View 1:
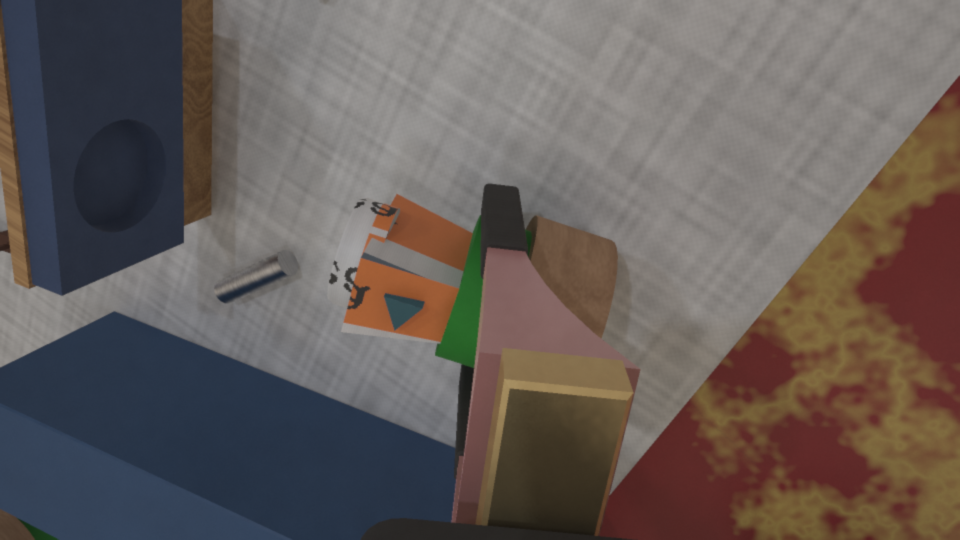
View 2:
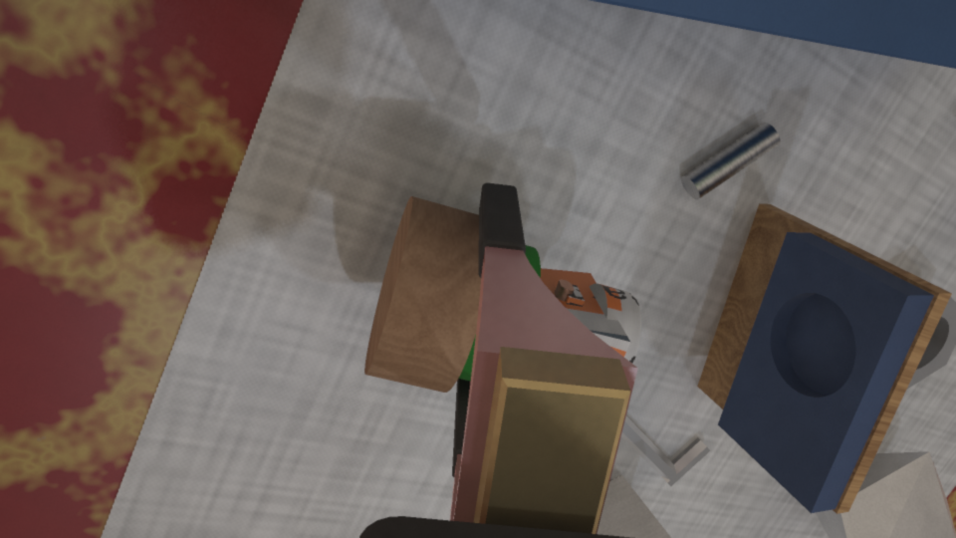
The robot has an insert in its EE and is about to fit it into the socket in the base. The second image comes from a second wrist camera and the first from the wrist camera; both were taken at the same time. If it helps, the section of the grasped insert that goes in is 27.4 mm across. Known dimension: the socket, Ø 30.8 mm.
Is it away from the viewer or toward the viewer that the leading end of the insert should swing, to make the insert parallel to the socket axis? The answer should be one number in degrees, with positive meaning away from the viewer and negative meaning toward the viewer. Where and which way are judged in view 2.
10
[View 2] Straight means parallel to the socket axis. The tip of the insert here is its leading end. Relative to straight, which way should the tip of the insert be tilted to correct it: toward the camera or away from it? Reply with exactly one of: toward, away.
away
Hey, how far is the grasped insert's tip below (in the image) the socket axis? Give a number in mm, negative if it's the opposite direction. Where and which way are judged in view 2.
-3.0
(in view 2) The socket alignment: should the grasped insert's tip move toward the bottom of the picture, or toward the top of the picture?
Down
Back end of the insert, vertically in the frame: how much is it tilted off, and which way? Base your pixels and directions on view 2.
16°, up
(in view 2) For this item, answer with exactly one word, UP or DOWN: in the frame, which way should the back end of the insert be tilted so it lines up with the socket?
DOWN
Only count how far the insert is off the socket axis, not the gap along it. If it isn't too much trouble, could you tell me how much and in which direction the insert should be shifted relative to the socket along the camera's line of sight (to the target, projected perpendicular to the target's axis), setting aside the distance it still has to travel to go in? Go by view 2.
2.2 mm toward the camera
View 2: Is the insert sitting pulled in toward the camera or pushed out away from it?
Pushed out away from the camera, 2.2 mm.
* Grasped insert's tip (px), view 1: (345, 249)
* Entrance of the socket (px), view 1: (123, 176)
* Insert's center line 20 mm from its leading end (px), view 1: (422, 273)
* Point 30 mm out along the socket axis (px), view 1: (216, 207)
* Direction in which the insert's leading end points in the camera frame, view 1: [-0.95, -0.31, -0.06]
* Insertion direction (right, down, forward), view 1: [-0.92, -0.30, 0.26]
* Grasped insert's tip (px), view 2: (617, 342)
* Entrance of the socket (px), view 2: (810, 344)
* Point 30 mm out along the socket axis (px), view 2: (731, 348)
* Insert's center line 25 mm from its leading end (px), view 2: (529, 320)
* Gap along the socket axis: 65.9 mm
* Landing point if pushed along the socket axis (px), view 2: (803, 334)
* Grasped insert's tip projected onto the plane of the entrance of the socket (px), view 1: (133, 178)
